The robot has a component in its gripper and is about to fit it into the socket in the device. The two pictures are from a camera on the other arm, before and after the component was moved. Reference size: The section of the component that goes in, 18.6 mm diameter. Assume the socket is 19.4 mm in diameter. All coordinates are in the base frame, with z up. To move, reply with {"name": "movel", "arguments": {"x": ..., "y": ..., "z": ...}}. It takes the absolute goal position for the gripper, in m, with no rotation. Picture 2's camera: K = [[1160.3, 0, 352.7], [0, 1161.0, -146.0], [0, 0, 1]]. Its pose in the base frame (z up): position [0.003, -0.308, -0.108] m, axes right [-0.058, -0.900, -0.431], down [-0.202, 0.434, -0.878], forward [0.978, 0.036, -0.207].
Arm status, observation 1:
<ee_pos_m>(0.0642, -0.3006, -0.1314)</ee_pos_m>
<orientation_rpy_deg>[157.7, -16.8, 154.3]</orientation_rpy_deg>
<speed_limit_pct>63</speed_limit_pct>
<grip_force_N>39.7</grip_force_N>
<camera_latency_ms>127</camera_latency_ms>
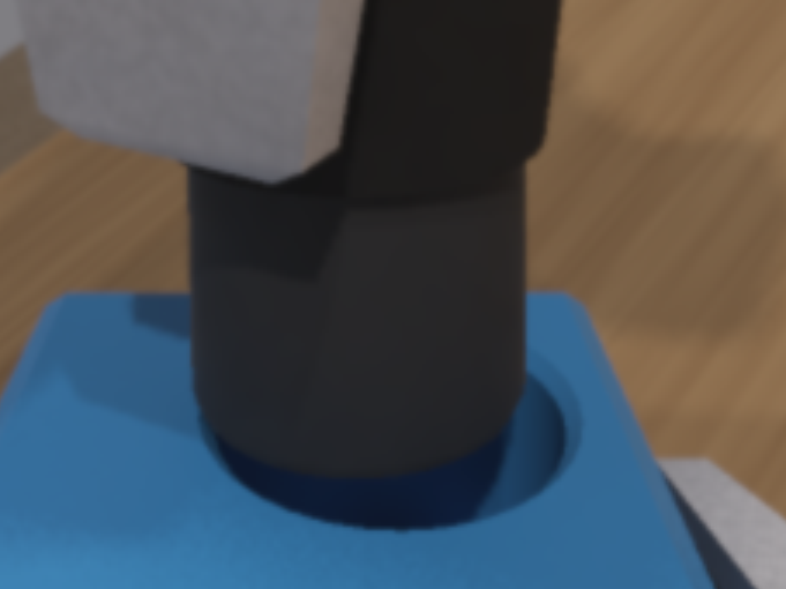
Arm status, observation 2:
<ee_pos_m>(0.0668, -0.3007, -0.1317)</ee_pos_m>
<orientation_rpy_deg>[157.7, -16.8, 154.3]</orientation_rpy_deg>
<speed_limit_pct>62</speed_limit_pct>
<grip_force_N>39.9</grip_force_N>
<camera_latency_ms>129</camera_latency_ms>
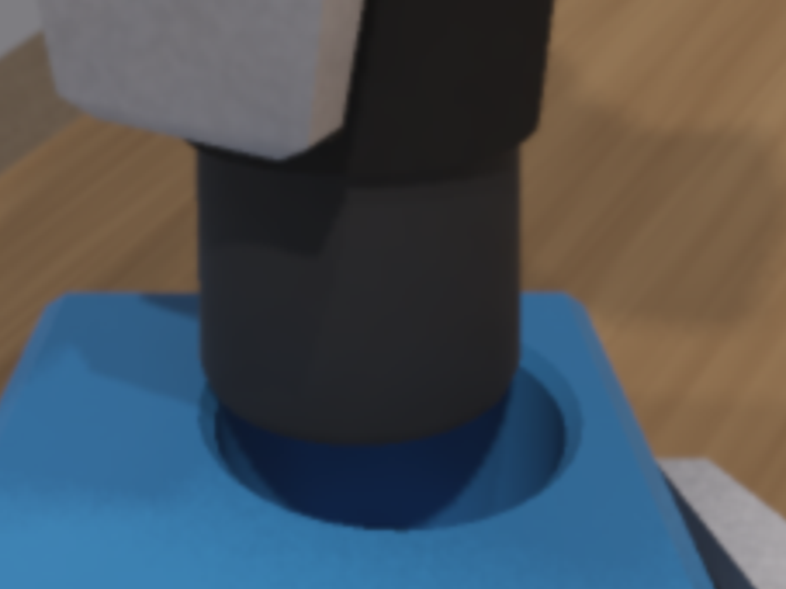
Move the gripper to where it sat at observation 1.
{"name": "movel", "arguments": {"x": 0.0642, "y": -0.3006, "z": -0.1314}}
